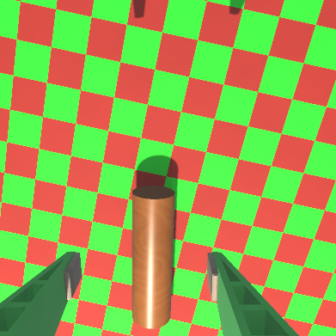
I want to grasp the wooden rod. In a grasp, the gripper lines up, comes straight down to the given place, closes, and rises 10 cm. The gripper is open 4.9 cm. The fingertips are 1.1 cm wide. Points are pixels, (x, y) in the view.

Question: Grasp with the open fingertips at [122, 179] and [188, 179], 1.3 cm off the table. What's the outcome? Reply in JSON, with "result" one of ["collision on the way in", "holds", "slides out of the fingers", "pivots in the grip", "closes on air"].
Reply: {"result": "closes on air"}
